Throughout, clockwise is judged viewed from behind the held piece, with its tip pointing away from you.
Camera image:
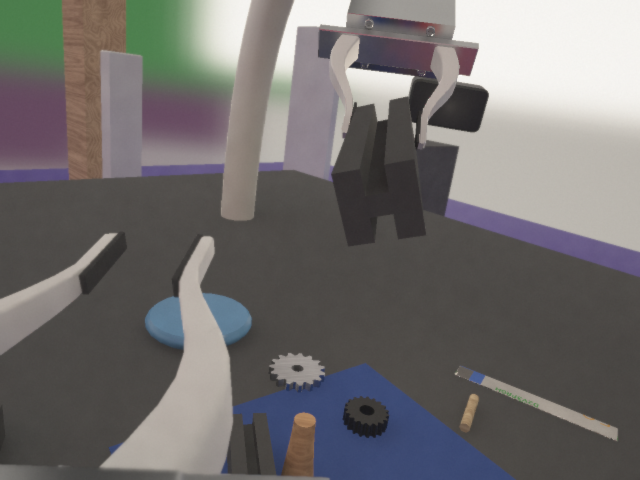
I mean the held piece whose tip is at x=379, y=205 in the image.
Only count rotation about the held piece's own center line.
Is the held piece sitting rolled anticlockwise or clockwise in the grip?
clockwise
